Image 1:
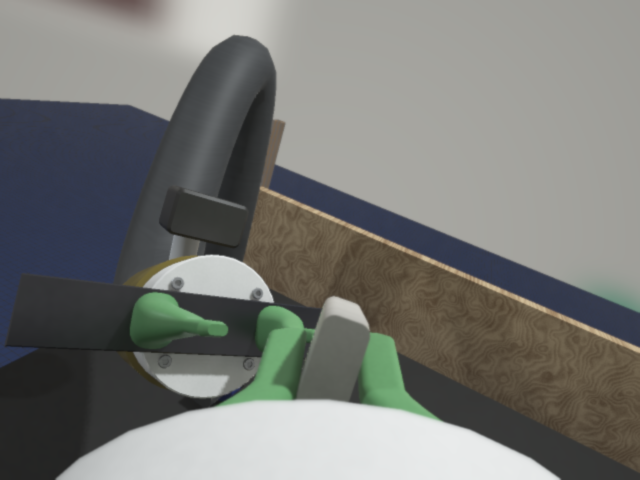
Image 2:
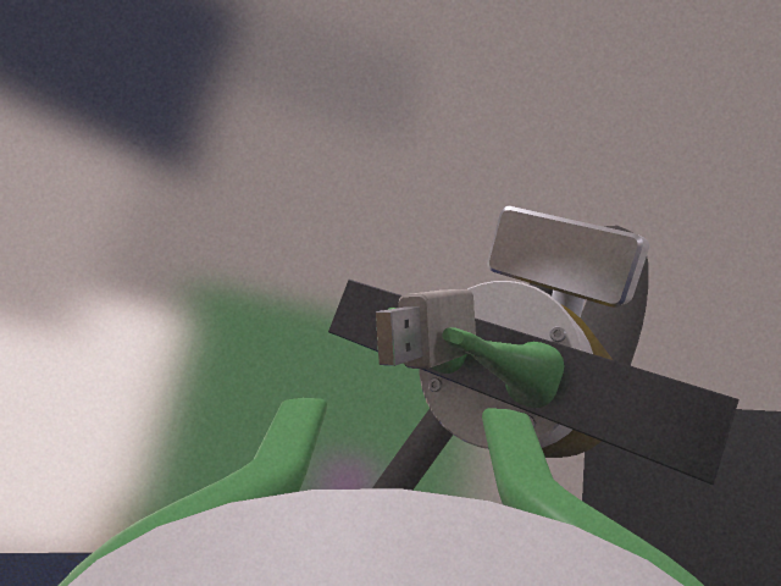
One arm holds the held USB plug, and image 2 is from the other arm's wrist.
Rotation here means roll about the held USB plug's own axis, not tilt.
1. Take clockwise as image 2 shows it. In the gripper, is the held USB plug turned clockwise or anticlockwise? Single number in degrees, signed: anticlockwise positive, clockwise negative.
16
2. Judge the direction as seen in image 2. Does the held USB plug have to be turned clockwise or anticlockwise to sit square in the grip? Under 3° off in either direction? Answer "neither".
clockwise
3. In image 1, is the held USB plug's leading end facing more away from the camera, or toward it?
away
